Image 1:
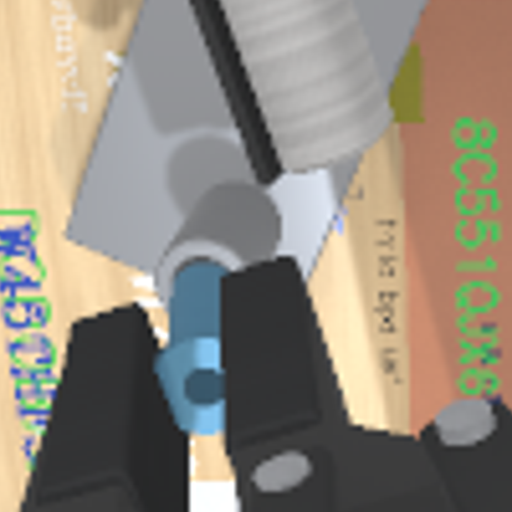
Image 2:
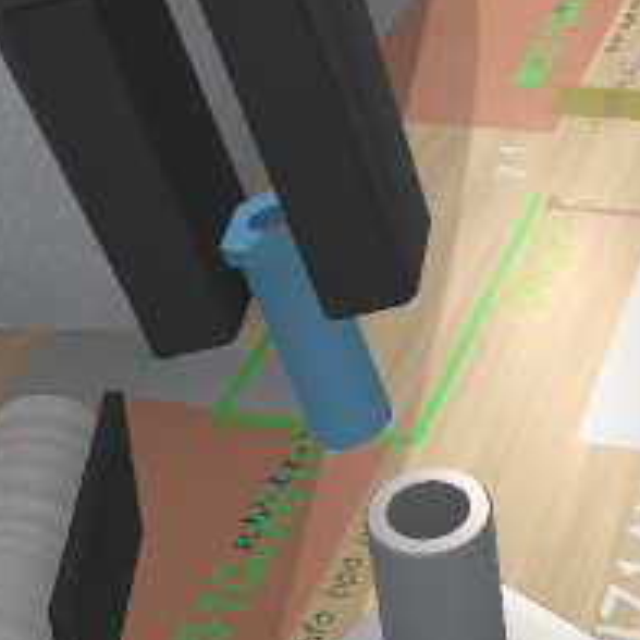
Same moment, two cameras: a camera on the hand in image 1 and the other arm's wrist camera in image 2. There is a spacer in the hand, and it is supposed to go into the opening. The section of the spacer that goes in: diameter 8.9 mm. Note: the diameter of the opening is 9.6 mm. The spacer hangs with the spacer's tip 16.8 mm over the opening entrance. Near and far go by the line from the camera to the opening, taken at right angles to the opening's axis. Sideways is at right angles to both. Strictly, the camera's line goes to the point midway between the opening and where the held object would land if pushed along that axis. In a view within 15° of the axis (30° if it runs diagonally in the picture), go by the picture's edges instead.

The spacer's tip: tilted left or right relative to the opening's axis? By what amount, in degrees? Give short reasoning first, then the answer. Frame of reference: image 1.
Tip at (205, 295)
20 mm back along its center line: (205, 364)
If it were straight, that would be at (167, 366)
The difference has a component of 32.3 px right
At about 8.77 px/mm, that's 32.3 / 8.77 = 3.7 mm
Its rear end leans asin(3.7 / 20) = 11° that way, so its tip points left
Answer: left, 11 deg

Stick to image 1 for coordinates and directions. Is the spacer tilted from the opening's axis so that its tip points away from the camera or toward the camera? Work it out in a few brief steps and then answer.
Tip at (205, 295)
20 mm back along its center line: (205, 364)
If it were straight, that would be at (167, 366)
The difference has a component of 17.1 px toward the camera
At about 7.55 px/mm, that's 17.1 / 7.55 = 2.3 mm
Its rear end leans asin(2.3 / 20) = 7° that way, so its tip points away from the camera
Answer: away

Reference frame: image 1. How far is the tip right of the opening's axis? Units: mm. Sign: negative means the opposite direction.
0.6

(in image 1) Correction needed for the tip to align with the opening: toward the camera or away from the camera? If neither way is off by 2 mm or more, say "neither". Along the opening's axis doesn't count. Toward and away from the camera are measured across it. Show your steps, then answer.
Image 1: tip at (205, 295), opening at (203, 287)
Image 2: tip at (352, 422), opening at (428, 509)
Let g be the gap along the axis, d the offset away from image 1's camera, and s the offset to the right in image 1
s ≈ 0.6 mm
In image 1 it looks 0.7 mm out along the axis: 0.46 g + 0.89 d = 0.7
In image 2 it looks 9.8 mm out along the axis: 0.75 g + 0.39 d + 0.54 s = 9.8
Solving: g = 16.7 mm, d = -7.9 mm
Answer: away
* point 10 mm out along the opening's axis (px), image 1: (187, 317)
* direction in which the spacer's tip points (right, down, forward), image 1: [0.00, -0.34, 0.94]
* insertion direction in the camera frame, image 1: [0.22, -0.35, 0.91]
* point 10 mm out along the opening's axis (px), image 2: (419, 439)
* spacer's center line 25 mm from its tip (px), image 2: (271, 222)
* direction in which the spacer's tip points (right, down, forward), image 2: [0.30, 0.87, 0.38]
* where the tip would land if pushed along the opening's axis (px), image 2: (371, 543)
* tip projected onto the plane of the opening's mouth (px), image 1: (231, 245)

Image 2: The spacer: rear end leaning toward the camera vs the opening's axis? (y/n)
no

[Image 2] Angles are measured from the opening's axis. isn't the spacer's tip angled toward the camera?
yes
